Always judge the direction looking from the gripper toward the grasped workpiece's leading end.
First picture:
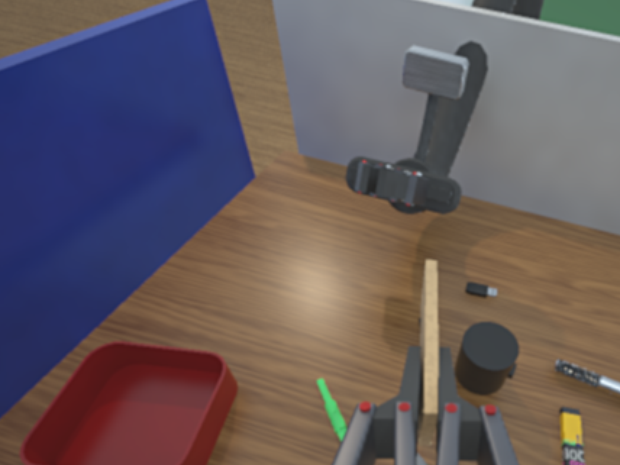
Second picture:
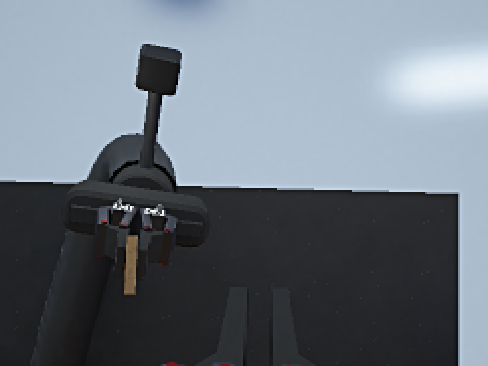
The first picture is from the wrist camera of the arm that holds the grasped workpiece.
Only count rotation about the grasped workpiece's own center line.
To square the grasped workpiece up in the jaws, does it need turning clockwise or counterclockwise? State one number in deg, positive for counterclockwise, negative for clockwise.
5

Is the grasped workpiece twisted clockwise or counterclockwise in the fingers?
clockwise
